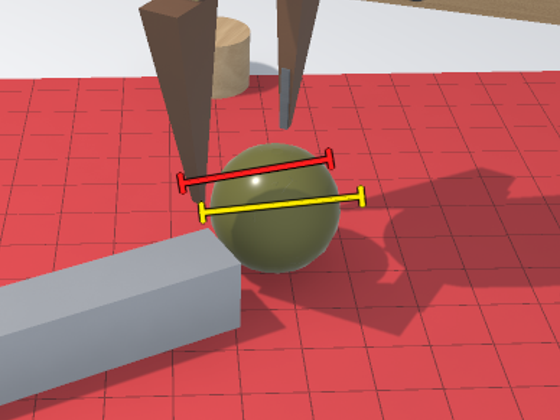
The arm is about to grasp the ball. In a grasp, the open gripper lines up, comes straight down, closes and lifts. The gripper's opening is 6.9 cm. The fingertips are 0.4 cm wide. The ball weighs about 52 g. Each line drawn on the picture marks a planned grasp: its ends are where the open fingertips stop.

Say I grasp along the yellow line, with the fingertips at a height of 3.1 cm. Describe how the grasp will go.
It's held firmly, and lifts cleanly.
